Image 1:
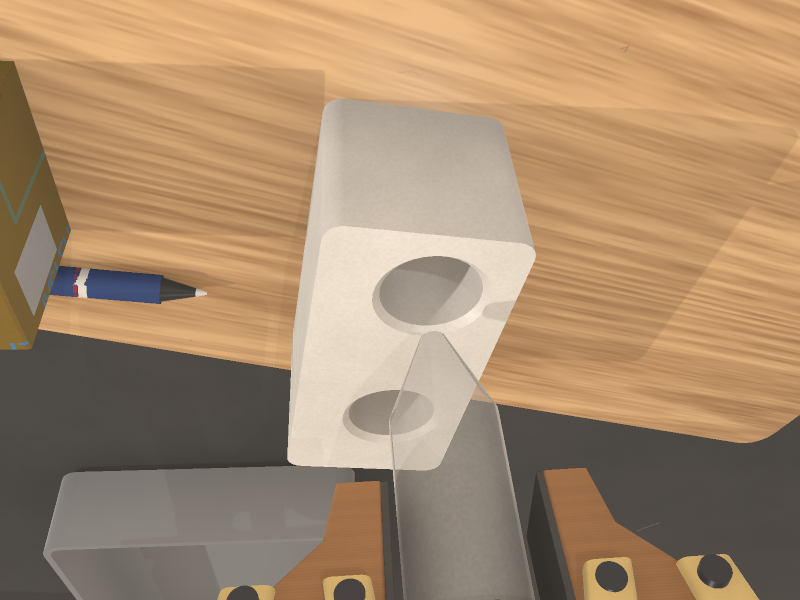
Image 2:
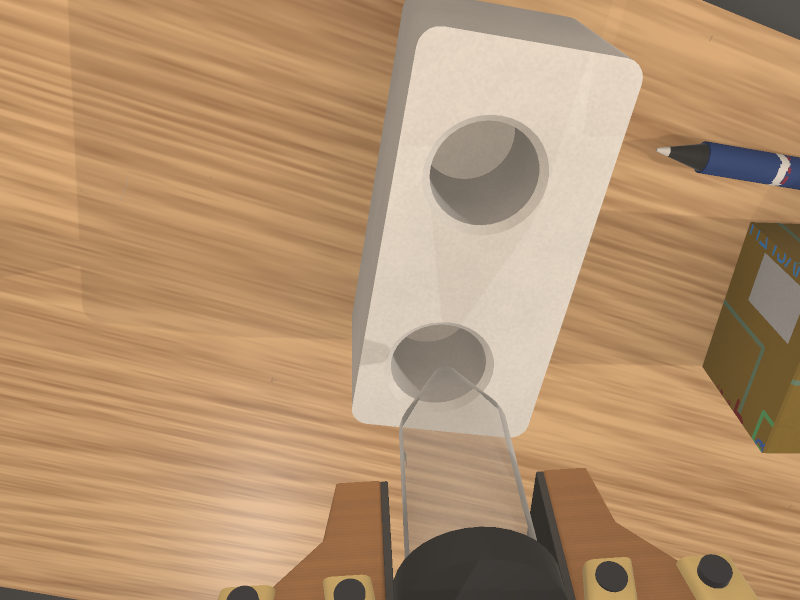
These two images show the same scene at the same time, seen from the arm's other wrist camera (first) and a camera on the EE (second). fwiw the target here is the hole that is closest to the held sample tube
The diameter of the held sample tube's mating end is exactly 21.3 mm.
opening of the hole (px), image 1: (431, 298)
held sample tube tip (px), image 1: (432, 338)
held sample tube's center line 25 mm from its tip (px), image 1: (447, 446)
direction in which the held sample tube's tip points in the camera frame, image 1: [-0.08, -0.78, 0.62]
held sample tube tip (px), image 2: (445, 376)
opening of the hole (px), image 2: (439, 368)
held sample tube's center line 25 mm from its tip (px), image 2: (456, 451)
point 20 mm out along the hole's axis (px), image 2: (448, 425)
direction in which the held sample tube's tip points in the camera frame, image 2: [-0.03, -0.47, 0.88]
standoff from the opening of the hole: 8.0 mm
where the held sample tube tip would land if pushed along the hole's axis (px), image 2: (441, 355)
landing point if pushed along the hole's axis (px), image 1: (429, 309)

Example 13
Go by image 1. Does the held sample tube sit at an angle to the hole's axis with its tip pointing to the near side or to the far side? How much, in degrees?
3° to the near side

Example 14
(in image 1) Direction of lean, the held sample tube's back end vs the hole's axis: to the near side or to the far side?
far side

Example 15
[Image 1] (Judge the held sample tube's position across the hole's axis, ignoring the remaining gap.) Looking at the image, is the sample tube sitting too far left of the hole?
Yes

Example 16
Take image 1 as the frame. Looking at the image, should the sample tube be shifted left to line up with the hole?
No

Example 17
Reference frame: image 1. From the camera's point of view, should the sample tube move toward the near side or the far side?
Toward the near side.
